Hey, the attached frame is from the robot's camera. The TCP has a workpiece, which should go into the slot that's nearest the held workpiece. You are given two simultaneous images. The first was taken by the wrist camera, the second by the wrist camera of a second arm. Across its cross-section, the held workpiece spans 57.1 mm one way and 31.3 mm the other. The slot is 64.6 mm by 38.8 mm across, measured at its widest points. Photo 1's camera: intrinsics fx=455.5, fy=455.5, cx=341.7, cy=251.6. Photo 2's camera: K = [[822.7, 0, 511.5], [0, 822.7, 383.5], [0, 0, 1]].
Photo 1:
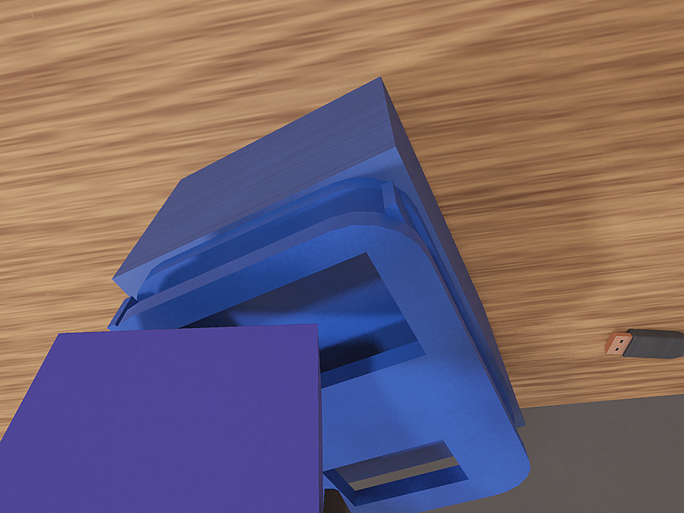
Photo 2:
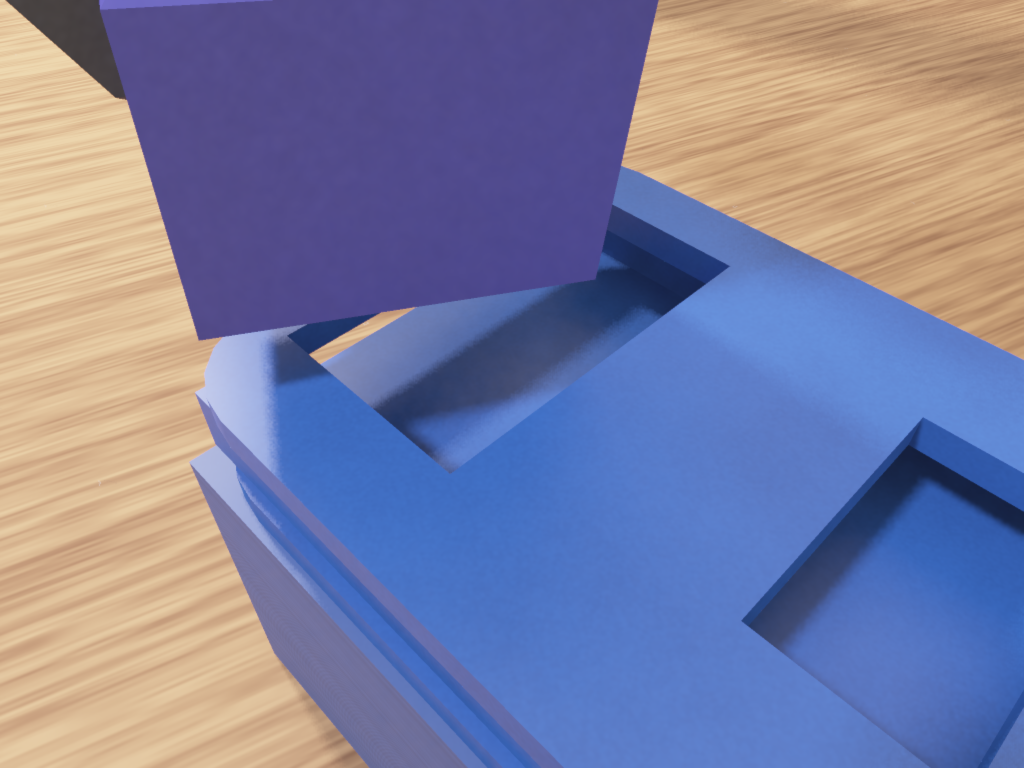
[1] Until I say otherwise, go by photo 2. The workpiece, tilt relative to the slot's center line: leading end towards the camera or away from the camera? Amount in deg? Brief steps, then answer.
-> Leading end at (386, 240)
30 mm back along its center line: (380, 57)
If it were straight, that would be at (361, 47)
The difference has a component of 8.9 px towards the camera
At about 3.41 px/mm, that's 8.9 / 3.41 = 2.6 mm
Its back end leans asin(2.6 / 30) = 5° that way, so its leading end points away from the camera
Final answer: away, 5°
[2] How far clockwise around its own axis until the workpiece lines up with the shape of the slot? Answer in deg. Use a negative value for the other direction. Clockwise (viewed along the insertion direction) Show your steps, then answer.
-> Across its leading end, its midline runs from (196, 265) to (556, 218)
Matched to the slot, that would run from (226, 324) to (515, 173)
So it's rolled about 27° clockwise
Final answer: -27
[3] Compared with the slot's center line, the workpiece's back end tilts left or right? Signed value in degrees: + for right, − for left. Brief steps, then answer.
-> Leading end at (386, 240)
30 mm back along its center line: (380, 57)
If it were straight, that would be at (361, 47)
The difference has a component of 19.6 px right
At about 7.94 px/mm, that's 19.6 / 7.94 = 2.5 mm
Its back end leans asin(2.5 / 30) = 5° that way, so its leading end points left
Final answer: 5
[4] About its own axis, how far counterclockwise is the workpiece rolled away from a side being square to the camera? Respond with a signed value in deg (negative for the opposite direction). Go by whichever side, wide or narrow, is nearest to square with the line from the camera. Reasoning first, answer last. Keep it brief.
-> Across its leading end, its midline runs from (196, 265) to (556, 218)
Square to the camera, that would run from (197, 242) to (564, 238)
So it's rolled about 11° counterclockwise
Final answer: 11
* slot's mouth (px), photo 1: (290, 346)
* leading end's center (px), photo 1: (203, 367)
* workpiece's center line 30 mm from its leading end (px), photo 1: (176, 496)
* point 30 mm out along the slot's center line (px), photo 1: (275, 447)
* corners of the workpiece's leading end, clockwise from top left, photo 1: (64, 332), (314, 323), (319, 396), (109, 405)
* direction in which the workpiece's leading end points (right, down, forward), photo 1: [-0.05, -0.65, 0.76]
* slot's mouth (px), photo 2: (518, 299)
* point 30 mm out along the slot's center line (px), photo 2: (519, 132)
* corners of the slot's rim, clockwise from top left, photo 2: (286, 335), (565, 179), (730, 266), (450, 474)
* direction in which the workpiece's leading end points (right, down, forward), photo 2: [-0.09, 0.64, 0.77]
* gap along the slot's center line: 12.3 mm
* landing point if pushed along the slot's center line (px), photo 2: (394, 302)
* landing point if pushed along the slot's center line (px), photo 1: (215, 331)
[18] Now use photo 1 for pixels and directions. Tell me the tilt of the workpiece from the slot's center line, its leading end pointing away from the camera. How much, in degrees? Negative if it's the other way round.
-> -5
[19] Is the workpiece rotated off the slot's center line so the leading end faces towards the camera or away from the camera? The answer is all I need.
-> towards
